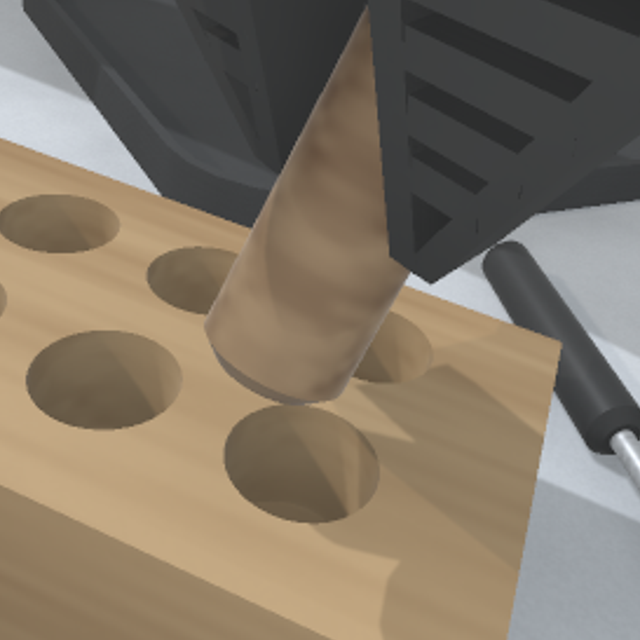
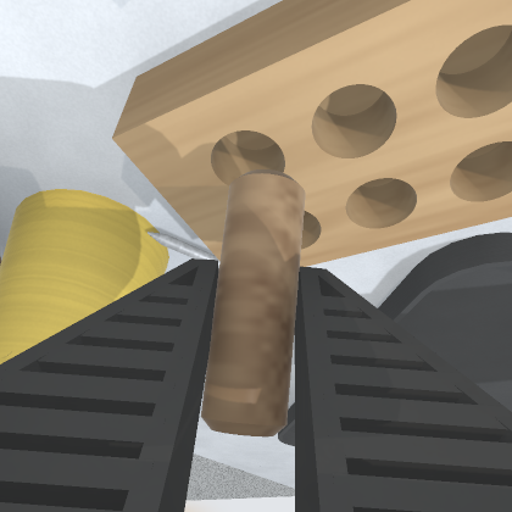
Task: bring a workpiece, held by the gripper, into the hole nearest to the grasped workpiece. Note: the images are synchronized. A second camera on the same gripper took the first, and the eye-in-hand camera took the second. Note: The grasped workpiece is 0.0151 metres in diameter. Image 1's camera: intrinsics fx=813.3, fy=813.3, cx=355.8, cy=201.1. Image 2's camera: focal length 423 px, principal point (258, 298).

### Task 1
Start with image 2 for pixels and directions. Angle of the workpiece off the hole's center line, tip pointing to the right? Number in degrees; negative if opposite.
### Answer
+1
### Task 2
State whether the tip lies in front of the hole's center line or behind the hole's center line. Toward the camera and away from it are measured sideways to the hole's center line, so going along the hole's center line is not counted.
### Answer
In front
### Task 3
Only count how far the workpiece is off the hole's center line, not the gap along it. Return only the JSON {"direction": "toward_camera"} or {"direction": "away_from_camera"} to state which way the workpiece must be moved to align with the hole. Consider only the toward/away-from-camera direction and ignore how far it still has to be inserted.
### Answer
{"direction": "away_from_camera"}
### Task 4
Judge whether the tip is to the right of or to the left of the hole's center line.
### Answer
Right
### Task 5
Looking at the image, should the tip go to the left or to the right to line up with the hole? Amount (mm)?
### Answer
Left, 5 mm
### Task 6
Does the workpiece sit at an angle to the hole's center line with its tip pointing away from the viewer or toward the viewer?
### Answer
Toward
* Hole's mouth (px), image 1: (302, 458)
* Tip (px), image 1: (266, 369)
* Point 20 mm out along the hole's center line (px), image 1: (341, 297)
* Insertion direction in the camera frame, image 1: [-0.21, 0.87, 0.44]
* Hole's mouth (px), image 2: (247, 163)
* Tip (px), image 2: (268, 183)
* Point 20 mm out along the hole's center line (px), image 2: (240, 232)
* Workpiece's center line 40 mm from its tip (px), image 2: (246, 389)
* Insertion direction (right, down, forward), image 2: [0.06, -0.84, 0.55]
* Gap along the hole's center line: 9 mm
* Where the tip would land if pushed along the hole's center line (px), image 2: (270, 153)
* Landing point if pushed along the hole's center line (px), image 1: (252, 440)
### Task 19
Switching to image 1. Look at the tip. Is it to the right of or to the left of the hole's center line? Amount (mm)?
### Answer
Left, 5 mm
